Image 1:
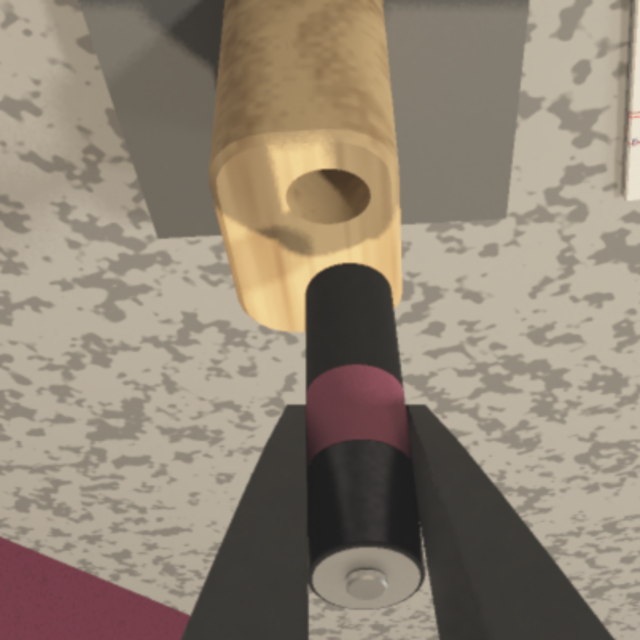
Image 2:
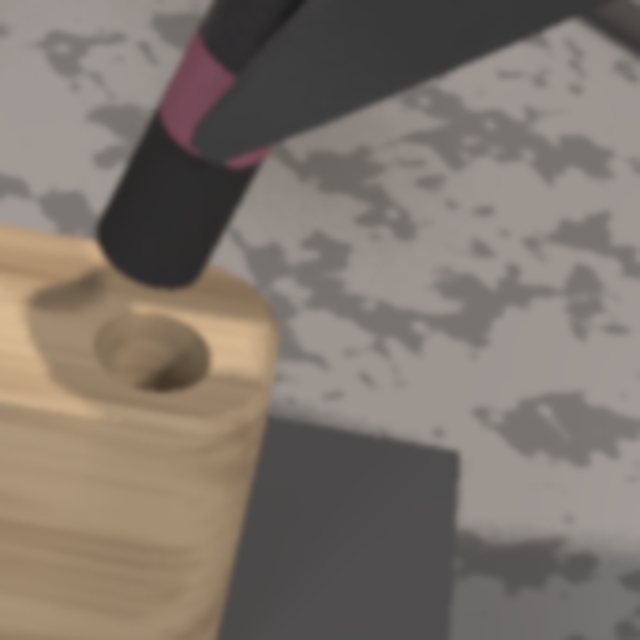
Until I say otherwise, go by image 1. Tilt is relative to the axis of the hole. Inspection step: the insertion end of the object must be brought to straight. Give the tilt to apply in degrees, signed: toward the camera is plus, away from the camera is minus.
13°
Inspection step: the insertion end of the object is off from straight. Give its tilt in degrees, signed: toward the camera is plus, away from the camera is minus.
-13°
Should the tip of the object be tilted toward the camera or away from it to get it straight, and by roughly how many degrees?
Toward the camera, 13°
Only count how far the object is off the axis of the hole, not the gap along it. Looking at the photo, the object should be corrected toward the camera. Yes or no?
Yes
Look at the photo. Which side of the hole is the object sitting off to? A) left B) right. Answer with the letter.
B
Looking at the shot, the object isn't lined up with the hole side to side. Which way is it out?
Right
